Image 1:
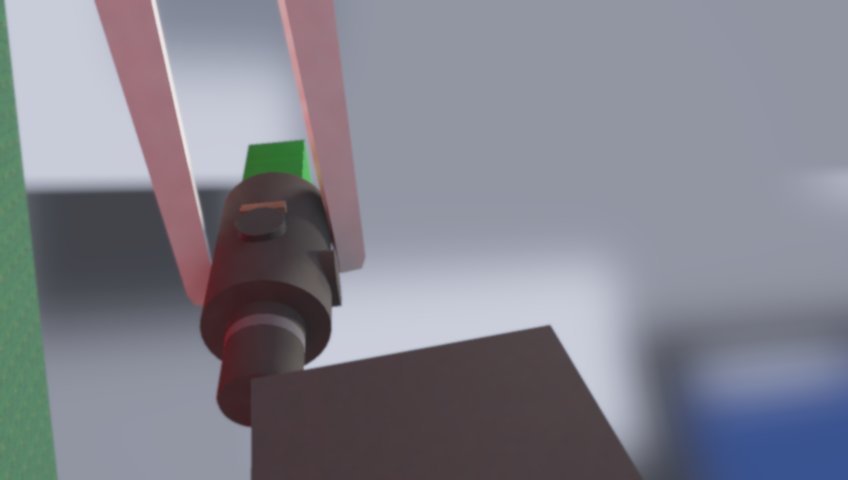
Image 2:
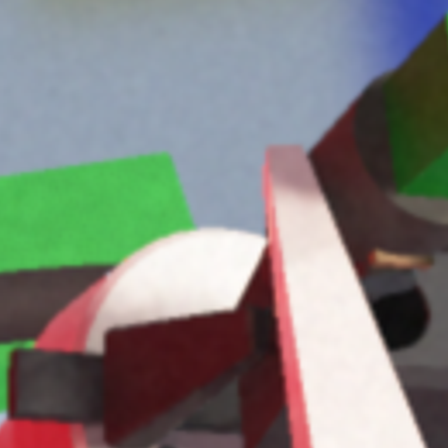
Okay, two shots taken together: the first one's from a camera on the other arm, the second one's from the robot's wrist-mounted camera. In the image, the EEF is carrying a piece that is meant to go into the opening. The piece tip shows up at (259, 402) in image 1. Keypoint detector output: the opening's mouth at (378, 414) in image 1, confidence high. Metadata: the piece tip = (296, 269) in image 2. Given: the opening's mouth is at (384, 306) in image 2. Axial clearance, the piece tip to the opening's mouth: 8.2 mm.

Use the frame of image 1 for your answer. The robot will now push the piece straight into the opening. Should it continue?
Not yet. Swing the piece's rear end 5° to the left and 7° away from the viewer, pivoting on its leading end. Move the piece 15.1 mm to the right and 2.4 mm toward the viewer. Then slide it straight in.
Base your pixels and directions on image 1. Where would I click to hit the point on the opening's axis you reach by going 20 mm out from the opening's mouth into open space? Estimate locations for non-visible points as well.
(359, 322)
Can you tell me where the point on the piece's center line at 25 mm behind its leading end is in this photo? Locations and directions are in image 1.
(271, 283)
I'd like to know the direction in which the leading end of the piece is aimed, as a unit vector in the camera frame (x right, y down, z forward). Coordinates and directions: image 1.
[0.11, 0.60, -0.80]
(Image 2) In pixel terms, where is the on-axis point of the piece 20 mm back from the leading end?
(351, 218)
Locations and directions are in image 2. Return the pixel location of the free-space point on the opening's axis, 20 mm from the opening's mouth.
(429, 244)
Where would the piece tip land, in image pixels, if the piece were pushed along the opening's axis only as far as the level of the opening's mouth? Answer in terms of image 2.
(283, 293)
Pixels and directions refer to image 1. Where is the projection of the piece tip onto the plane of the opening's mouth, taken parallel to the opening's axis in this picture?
(260, 446)
